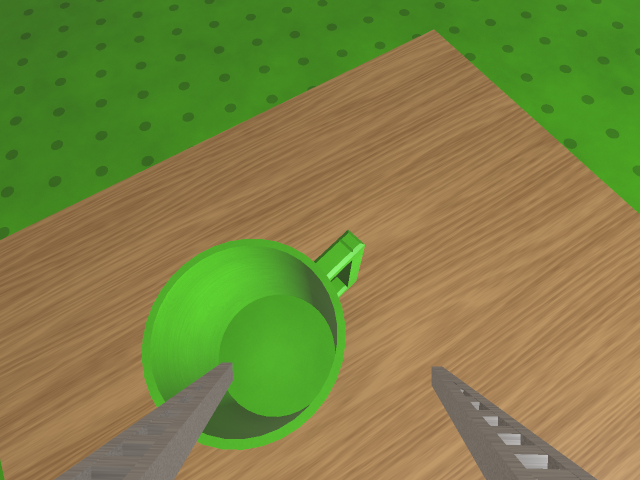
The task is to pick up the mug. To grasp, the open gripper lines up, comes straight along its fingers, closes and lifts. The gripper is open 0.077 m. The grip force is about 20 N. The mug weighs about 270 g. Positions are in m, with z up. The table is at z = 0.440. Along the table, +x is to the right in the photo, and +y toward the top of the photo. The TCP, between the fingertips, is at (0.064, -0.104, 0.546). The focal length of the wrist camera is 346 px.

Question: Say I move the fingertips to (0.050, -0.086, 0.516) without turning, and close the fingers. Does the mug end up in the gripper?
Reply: Yes.

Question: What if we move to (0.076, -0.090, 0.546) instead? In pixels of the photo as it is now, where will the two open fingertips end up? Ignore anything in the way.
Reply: (265, 334) and (457, 338)

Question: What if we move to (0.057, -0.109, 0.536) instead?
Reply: (221, 384) and (409, 388)

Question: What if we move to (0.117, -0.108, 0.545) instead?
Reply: (369, 382) and (574, 387)

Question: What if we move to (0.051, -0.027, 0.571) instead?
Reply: (205, 168) and (394, 168)
